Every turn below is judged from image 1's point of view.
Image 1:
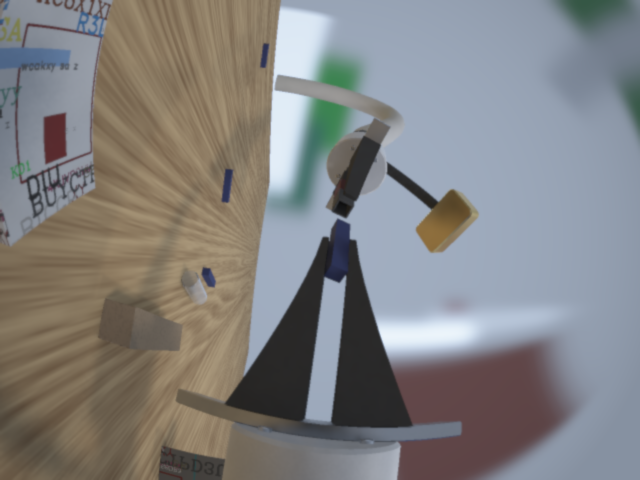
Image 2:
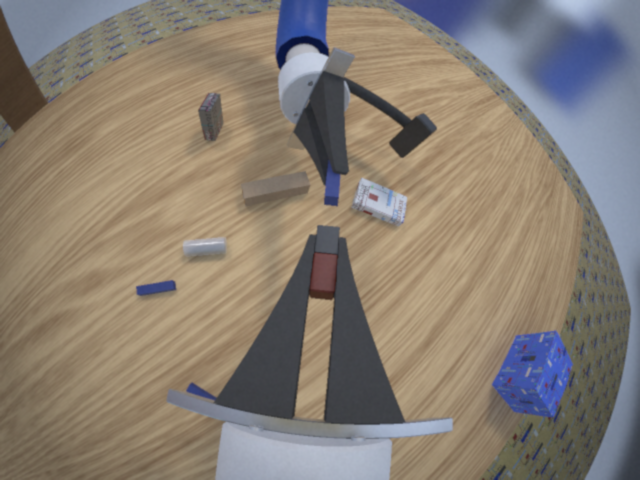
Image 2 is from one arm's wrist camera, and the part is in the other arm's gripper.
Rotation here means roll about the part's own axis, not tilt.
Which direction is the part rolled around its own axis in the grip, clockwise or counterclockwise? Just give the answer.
Clockwise
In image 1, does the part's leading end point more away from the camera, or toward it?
Away
